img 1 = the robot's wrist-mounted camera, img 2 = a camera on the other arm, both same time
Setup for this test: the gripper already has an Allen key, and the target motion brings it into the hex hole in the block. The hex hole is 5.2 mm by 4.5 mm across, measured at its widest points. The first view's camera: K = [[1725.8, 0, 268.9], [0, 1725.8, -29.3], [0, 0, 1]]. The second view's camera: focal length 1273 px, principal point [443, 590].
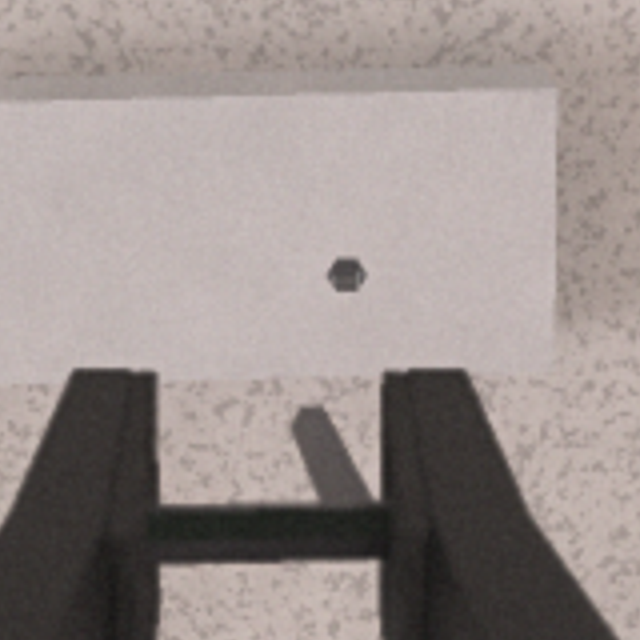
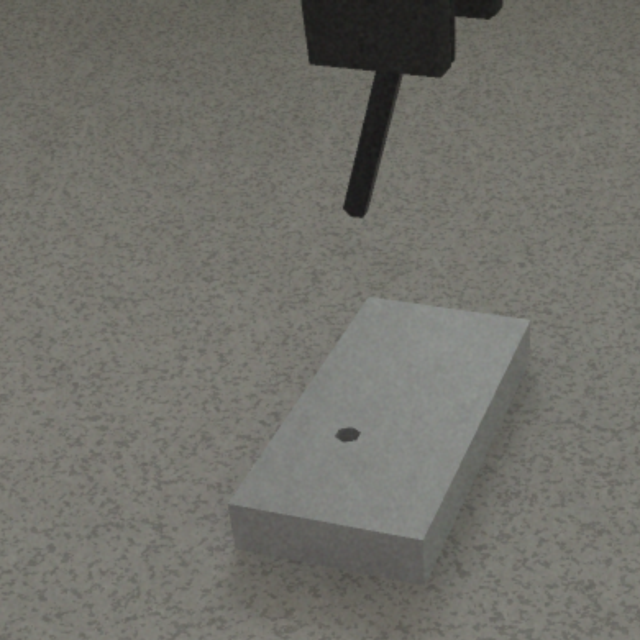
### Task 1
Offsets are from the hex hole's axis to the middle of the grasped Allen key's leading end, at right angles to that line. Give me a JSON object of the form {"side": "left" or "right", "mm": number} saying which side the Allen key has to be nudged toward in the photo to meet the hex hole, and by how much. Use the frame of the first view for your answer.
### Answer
{"side": "right", "mm": 5.1}

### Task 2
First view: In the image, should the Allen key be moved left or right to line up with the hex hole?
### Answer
Right

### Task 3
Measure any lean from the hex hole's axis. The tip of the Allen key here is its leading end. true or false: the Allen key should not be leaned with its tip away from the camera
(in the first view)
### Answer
true

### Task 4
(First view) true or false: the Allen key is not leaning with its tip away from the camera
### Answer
false

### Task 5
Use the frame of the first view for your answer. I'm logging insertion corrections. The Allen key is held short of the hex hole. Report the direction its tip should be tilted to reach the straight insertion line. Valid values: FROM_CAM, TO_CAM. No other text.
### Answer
TO_CAM

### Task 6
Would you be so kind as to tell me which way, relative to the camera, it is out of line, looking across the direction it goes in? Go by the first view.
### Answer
Toward the camera

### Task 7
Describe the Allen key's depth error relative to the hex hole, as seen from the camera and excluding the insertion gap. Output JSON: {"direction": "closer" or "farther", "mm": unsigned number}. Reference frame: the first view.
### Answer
{"direction": "closer", "mm": 2.9}

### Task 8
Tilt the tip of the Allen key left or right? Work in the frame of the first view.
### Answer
Right

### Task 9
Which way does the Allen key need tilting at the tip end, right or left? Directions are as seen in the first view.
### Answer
Right
